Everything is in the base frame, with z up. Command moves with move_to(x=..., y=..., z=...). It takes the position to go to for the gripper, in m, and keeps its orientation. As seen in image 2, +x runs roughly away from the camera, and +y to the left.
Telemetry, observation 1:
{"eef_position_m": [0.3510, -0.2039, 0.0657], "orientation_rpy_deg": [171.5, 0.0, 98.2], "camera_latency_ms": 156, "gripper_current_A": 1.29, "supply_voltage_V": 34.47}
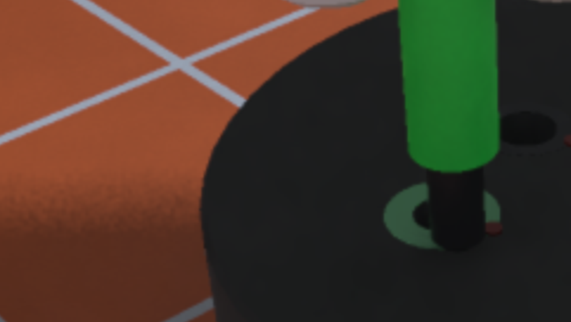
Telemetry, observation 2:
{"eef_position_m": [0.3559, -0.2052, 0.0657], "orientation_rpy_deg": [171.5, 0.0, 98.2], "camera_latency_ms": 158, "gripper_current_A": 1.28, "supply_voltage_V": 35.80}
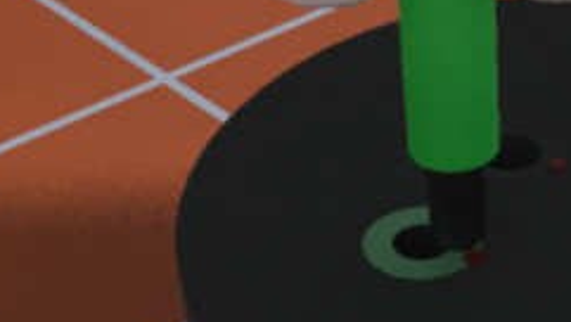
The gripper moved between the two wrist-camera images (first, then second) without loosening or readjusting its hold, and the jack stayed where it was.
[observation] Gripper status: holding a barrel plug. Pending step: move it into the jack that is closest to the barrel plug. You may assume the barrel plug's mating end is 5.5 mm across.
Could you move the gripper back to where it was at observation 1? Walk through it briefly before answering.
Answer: Now at [0.3559, -0.2052, 0.0657]
Move by [-0.0049, 0.0013, 0.0000]
x: 0.3559 - 0.0049 = 0.3510
y: -0.2052 + 0.0013 = -0.2039
z: 0.0657 + 0.0000 = 0.0657
Answer: move_to(x=0.3510, y=-0.2039, z=0.0657)
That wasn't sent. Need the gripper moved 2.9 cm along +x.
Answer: move_to(x=0.3849, y=-0.2052, z=0.0657)
